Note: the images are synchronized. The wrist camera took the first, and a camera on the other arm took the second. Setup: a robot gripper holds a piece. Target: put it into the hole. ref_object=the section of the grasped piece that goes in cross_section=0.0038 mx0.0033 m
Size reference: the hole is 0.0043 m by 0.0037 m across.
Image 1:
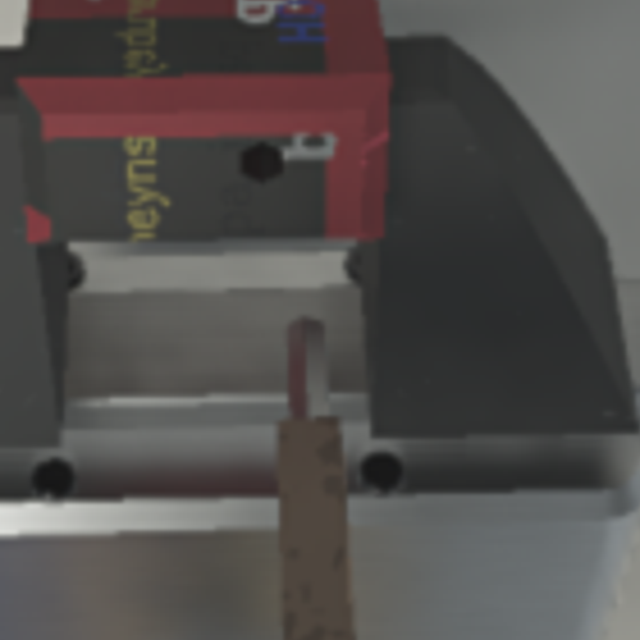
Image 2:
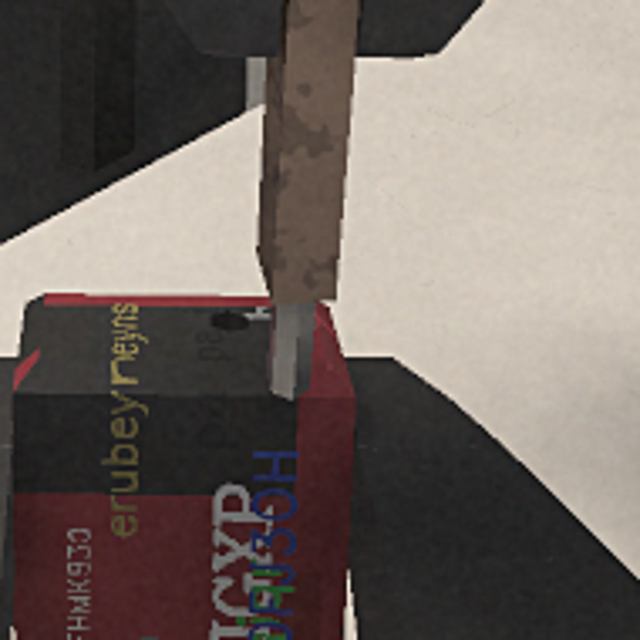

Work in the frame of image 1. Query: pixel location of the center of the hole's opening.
(262, 163)
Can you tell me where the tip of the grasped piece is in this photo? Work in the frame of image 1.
(305, 327)
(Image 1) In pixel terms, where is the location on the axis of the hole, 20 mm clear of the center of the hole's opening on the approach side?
(270, 310)
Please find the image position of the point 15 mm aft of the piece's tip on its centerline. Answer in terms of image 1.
(312, 472)
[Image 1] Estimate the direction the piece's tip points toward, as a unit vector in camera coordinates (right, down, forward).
[-0.01, -0.71, 0.71]
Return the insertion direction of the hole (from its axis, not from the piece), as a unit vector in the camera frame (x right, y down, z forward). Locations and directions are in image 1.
[-0.01, -0.53, 0.85]
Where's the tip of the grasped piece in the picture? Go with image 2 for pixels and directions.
(288, 385)
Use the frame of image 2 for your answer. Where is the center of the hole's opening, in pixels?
(230, 320)
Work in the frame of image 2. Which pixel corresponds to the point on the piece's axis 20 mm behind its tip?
(300, 195)
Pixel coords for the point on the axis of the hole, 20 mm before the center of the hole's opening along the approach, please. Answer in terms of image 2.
(235, 127)
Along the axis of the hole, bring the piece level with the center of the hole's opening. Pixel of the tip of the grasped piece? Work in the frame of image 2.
(287, 411)
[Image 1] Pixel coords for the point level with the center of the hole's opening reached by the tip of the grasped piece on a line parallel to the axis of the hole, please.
(304, 309)
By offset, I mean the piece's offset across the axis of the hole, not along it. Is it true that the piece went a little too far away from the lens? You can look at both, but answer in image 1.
Yes
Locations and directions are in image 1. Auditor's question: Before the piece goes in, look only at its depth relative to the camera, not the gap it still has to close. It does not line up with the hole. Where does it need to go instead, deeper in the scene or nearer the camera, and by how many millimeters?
Nearer the camera, 16 mm
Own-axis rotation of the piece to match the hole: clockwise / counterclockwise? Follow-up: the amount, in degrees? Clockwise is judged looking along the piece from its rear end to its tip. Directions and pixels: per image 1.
Unclear from this view: probably between 25 degrees clockwise and 5 degrees counterclockwise. A closer look or another angle would help.
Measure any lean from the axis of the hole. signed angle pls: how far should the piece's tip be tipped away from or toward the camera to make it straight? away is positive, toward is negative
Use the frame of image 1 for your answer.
+13°
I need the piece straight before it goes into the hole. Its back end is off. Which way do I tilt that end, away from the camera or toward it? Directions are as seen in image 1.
Toward the camera.
